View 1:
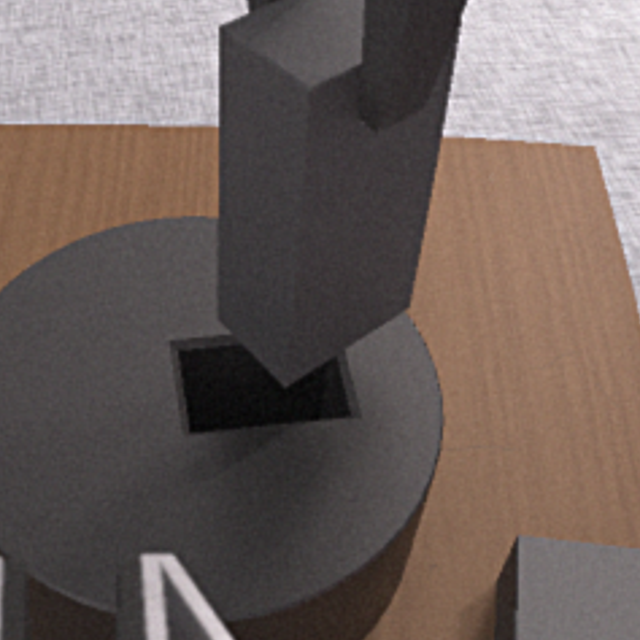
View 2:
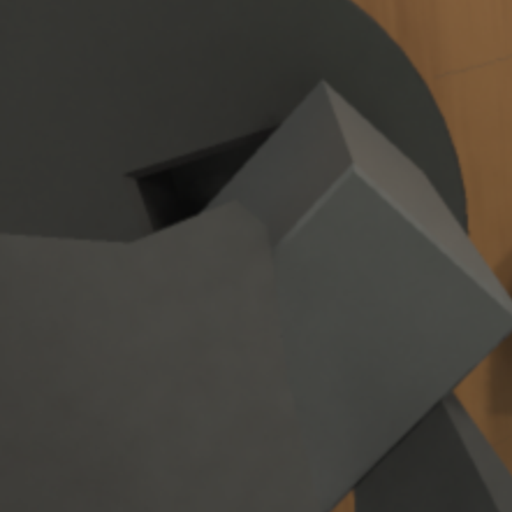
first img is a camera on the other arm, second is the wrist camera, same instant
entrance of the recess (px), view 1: (263, 378)
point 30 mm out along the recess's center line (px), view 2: (242, 248)
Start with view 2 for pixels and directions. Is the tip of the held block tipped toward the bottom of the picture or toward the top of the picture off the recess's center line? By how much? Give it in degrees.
0 degrees
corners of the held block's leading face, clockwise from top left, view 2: (322, 83), (417, 171), (279, 317), (184, 234)
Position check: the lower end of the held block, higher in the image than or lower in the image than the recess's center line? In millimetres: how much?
higher, 6.1 mm
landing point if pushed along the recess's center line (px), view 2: (298, 182)
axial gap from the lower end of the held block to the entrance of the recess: 19.7 mm
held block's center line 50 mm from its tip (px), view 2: (306, 279)
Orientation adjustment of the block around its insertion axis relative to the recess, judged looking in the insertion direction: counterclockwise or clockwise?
clockwise
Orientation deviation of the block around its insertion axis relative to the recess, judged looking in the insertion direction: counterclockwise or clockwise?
counterclockwise
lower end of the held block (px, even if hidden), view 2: (300, 203)
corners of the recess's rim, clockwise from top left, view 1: (177, 345), (332, 330), (352, 412), (189, 429)
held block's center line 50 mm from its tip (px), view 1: (330, 159)
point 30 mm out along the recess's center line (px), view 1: (268, 299)
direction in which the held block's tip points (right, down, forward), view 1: [0.07, 0.57, 0.82]
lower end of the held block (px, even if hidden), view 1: (314, 315)
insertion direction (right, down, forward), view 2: [0.01, -0.23, 0.97]
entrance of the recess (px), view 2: (247, 211)
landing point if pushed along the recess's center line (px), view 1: (308, 365)
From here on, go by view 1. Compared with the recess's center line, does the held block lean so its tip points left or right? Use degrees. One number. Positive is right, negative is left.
0
